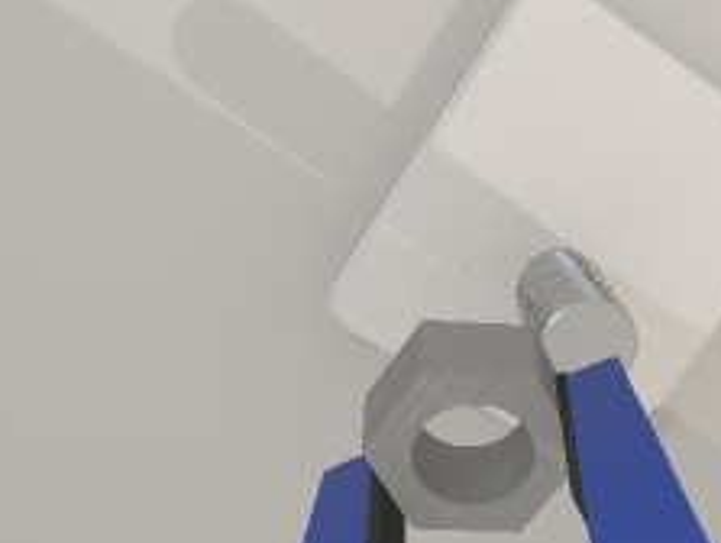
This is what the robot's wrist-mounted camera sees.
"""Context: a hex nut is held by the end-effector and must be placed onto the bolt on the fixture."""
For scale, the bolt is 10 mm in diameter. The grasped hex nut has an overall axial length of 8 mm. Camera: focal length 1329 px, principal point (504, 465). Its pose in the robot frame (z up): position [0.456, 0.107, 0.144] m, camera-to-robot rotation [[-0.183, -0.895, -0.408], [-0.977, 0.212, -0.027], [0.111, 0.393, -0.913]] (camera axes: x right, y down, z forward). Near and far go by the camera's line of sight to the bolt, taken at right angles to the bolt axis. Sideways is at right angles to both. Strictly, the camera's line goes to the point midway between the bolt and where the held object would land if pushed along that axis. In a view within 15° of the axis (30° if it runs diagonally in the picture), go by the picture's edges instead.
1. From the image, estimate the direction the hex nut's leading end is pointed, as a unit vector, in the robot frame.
[0.21, -0.10, -0.97]
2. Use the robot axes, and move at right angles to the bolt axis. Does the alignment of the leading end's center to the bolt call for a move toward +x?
no
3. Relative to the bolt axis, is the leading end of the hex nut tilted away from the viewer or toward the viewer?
toward
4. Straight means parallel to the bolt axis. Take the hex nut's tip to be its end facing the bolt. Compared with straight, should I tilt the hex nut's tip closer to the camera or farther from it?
Farther from the camera.
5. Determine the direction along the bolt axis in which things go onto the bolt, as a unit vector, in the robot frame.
[0.00, 0.00, -1.00]
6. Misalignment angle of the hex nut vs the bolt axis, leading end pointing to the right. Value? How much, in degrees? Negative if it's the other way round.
8
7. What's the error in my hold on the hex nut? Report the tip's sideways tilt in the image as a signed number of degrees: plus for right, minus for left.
8°
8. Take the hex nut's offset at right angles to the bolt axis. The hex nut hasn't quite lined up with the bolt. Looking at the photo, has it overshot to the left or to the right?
It has overshot to the left.
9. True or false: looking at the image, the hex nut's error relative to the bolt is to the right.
False
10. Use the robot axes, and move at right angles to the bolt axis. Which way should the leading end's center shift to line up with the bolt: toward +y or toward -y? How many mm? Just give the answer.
-y, 12 mm
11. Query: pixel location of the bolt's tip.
(589, 348)
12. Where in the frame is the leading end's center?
(470, 399)
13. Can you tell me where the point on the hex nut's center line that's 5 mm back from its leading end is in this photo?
(472, 432)
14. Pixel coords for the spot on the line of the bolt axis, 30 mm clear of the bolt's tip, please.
(656, 471)
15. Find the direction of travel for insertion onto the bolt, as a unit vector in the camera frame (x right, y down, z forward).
[-0.11, -0.39, 0.91]
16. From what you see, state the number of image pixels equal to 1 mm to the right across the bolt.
10.4
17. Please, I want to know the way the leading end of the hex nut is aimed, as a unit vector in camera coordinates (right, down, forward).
[-0.05, -0.60, 0.80]
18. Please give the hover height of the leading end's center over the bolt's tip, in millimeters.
11 mm
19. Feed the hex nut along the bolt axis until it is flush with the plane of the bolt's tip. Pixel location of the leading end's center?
(460, 359)
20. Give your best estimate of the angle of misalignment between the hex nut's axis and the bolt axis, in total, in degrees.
14°
